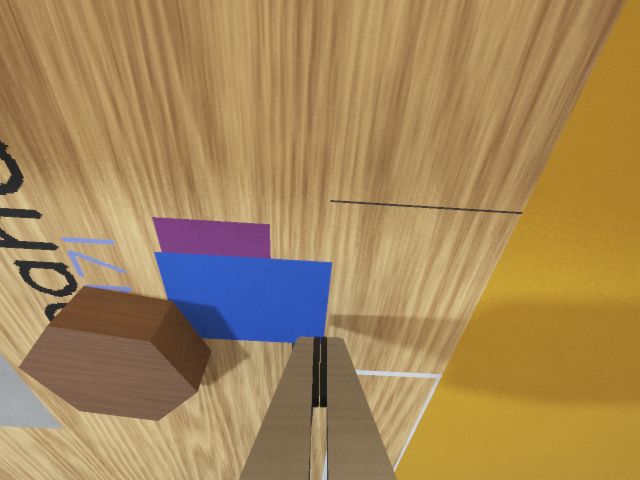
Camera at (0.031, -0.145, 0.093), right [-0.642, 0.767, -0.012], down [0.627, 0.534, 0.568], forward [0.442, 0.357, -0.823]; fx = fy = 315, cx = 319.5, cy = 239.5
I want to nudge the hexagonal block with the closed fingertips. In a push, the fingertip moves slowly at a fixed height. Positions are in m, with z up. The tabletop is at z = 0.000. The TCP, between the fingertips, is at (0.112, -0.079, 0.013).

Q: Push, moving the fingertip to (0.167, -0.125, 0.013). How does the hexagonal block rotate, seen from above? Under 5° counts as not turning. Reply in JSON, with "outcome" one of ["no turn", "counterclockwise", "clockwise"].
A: {"outcome": "no turn"}

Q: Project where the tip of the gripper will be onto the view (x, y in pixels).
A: (153, 359)

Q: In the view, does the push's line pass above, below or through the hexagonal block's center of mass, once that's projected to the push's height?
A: Through it

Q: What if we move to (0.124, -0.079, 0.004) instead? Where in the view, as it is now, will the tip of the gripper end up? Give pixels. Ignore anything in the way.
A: (302, 338)
